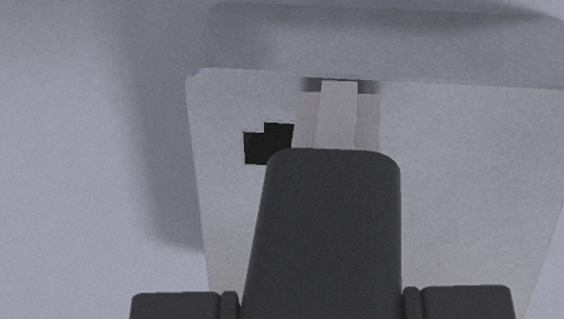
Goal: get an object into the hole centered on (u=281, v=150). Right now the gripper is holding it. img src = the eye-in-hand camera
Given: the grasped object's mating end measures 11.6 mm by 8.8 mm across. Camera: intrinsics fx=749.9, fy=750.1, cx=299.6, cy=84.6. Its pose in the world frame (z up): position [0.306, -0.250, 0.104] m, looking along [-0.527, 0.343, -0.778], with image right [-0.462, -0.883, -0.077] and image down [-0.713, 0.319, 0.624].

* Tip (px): (339, 109)
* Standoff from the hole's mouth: 2 mm
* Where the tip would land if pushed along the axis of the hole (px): (340, 100)
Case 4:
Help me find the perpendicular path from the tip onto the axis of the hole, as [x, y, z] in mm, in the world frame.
[-5.4, 12.9, 0.0]
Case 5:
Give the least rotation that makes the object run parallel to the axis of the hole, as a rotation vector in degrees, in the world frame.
[2, 0, 0]
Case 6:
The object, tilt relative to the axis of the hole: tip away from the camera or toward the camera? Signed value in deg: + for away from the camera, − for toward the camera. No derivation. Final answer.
-1.0
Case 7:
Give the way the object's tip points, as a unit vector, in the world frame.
[0.01, -0.03, -1.00]
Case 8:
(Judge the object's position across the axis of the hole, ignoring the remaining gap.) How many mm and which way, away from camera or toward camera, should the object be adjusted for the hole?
11 mm away from the camera.
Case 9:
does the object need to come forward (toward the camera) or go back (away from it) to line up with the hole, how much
back, 11 mm
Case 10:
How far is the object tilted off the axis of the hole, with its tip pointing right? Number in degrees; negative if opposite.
1.1
